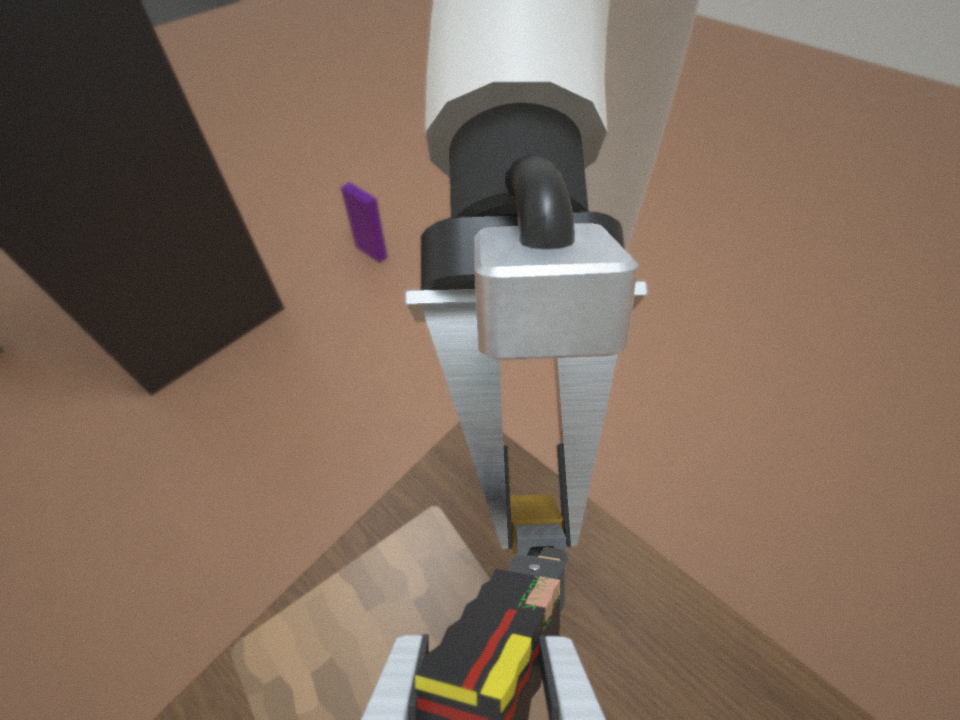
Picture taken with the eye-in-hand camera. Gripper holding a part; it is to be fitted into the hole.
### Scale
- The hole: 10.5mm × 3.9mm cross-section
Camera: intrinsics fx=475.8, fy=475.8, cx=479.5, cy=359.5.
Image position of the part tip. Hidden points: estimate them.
(554, 552)
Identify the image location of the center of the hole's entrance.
(542, 552)
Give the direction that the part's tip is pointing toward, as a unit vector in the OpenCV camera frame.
[0.36, 0.00, 0.93]
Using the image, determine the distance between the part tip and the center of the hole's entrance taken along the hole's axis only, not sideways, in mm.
2 mm
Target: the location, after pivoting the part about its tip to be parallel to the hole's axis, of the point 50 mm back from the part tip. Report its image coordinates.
(587, 646)
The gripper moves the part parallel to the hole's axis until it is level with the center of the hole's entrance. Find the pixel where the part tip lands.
(553, 549)
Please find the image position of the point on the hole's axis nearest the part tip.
(543, 555)
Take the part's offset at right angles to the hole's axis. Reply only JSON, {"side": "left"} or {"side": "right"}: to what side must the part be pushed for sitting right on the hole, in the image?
{"side": "left"}
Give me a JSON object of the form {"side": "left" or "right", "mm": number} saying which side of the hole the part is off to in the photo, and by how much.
{"side": "right", "mm": 4}
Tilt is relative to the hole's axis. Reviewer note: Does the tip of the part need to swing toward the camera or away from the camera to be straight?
The tip needs to swing 8° toward the camera.
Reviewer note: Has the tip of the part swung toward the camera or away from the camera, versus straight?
The tip has swung 8° away from the camera.
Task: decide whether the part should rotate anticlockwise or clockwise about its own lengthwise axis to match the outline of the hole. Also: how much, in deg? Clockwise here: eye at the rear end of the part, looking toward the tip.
anticlockwise, 2°
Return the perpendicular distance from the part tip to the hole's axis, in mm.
4 mm
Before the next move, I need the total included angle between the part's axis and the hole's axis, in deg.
21°
